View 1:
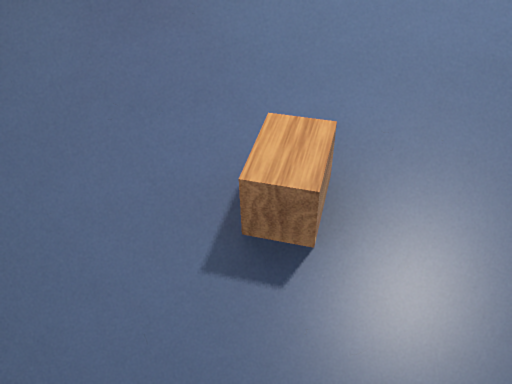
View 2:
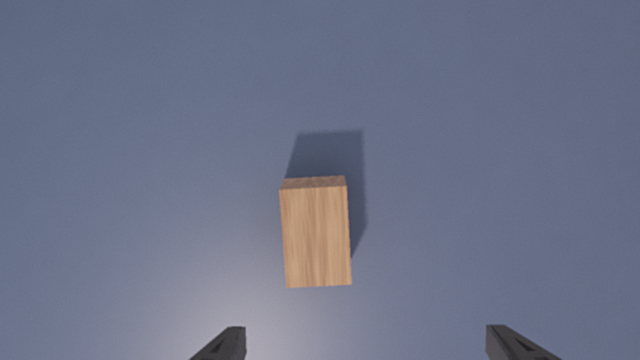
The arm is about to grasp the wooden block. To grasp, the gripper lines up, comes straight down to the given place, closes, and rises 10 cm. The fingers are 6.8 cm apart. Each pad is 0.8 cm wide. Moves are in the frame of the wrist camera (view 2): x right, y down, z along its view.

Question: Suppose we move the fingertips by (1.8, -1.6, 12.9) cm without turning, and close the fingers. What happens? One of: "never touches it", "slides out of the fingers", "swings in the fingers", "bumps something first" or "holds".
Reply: bumps something first

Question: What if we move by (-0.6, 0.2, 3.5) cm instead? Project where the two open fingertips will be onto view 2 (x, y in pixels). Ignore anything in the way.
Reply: (242, 317) and (438, 316)

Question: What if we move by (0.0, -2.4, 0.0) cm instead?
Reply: (246, 257) and (485, 255)
